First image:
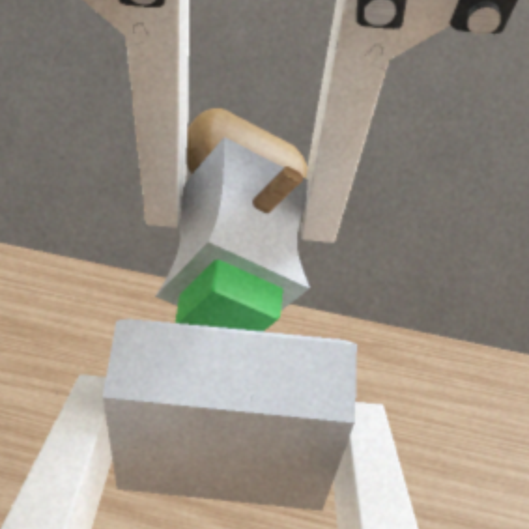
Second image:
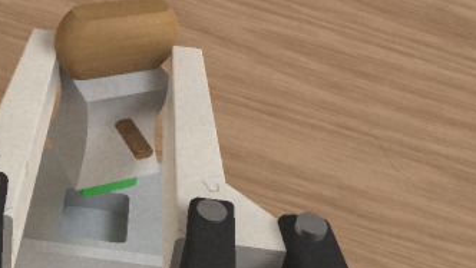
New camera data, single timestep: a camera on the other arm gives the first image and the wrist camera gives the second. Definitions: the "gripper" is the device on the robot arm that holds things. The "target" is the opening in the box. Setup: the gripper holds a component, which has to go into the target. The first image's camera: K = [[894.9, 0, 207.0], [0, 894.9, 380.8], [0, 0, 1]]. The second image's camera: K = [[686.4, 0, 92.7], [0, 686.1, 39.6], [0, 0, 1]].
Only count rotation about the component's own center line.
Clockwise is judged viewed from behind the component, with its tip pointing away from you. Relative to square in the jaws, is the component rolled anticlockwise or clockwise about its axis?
anticlockwise
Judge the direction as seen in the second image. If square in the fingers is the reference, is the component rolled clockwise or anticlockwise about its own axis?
anticlockwise
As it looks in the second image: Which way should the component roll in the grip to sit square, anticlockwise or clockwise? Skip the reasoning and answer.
clockwise
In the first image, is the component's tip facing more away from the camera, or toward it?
toward
